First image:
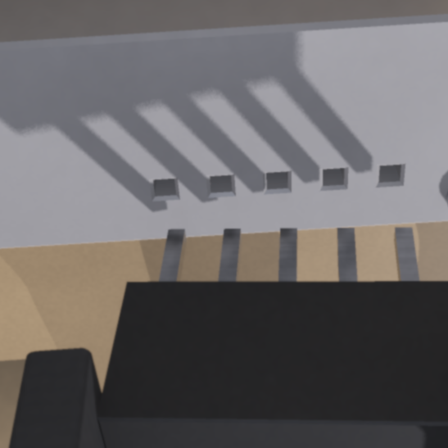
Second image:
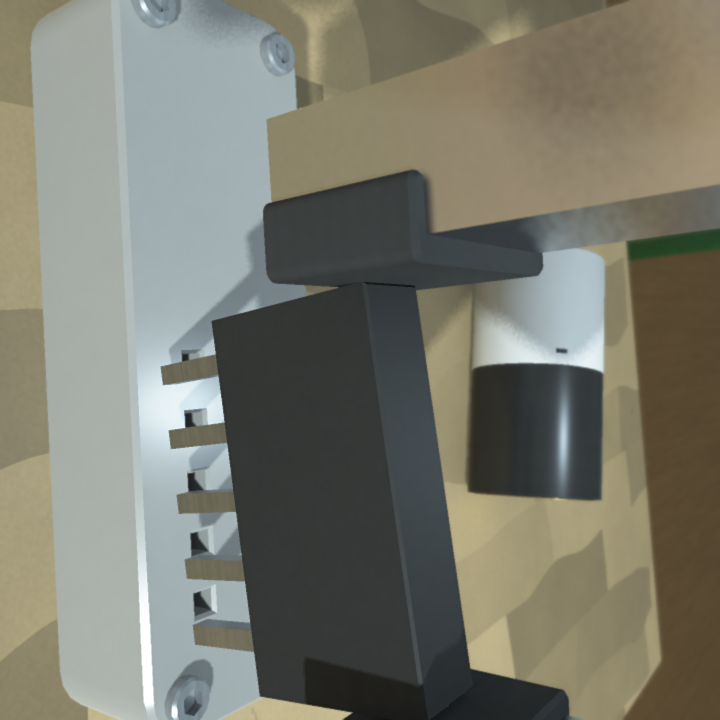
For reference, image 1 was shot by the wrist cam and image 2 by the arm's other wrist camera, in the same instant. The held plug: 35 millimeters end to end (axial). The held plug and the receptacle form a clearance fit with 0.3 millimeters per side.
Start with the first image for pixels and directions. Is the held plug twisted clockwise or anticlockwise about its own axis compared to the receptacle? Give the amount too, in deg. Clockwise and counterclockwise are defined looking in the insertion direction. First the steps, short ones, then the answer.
Across its leading end, its midline runs from (169, 235) to (411, 233)
Matched to the receptacle, that would run from (169, 234) to (411, 235)
So it's rolled about 1° anticlockwise
Final answer: Anticlockwise, 1 deg
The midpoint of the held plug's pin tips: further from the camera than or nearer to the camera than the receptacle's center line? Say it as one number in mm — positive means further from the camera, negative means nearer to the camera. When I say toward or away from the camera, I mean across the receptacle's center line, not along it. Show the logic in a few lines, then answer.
The first image: leading end at (288, 234), receptacle at (277, 182)
The second image: leading end at (185, 502), receptacle at (199, 483)
Let g be the gap along the axis, d the offset away from the first image's camera, and s the offset to the right in the first image
s ≈ 0.7 mm
In the first image it looks 7.5 mm out along the axis: 0.62 g + 0.78 d = 7.5
In the second image it looks -1.5 mm out along the axis: 0.66 g - 0.72 d + 0.21 s = -1.5
Solving: g = 4.3 mm, d = 6.2 mm
Final answer: +6.2
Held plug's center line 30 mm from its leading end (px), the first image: (284, 407)
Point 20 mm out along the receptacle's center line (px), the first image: (289, 282)
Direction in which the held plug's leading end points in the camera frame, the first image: [0.07, -0.64, 0.77]
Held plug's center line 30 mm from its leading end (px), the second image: (377, 493)
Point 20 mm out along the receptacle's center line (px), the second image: (311, 492)
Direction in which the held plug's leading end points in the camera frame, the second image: [-0.79, 0.14, 0.60]
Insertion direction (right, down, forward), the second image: [-0.79, 0.04, 0.61]
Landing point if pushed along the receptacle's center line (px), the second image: (163, 500)
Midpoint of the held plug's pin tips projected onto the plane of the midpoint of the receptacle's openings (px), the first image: (286, 214)
